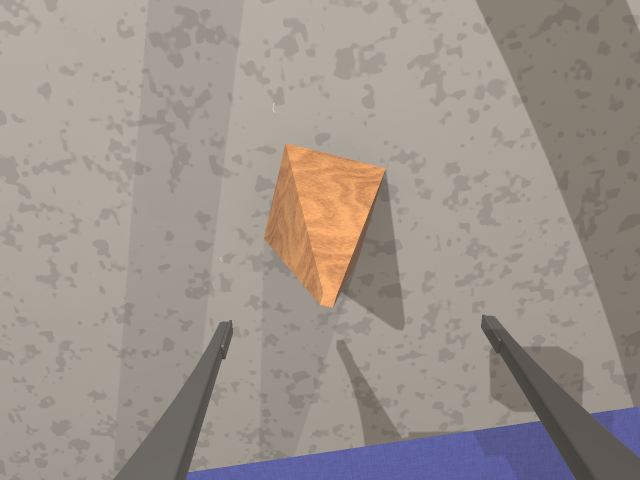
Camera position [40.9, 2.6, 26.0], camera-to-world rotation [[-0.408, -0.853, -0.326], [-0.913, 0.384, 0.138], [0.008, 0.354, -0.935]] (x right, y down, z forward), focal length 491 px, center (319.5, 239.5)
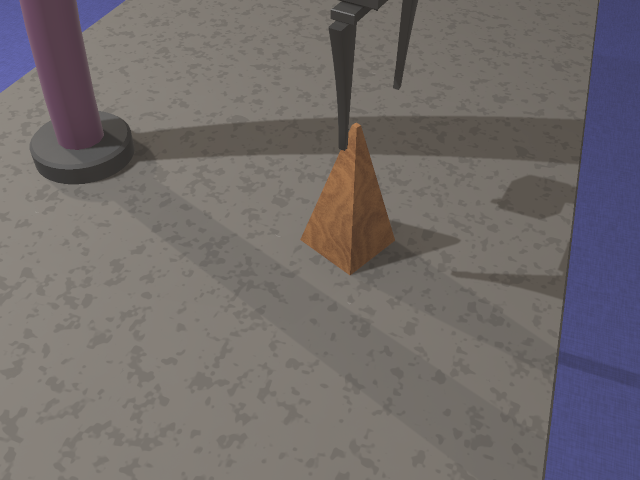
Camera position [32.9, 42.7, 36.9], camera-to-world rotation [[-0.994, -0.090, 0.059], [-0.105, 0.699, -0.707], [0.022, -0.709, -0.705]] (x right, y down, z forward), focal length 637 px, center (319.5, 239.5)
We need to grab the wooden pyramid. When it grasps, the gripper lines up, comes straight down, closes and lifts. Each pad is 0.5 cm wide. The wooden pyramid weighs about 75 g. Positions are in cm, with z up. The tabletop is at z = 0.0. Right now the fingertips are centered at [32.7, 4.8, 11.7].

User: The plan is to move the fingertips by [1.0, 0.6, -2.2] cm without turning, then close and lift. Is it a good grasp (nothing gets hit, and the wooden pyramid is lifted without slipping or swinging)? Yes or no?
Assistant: Yes
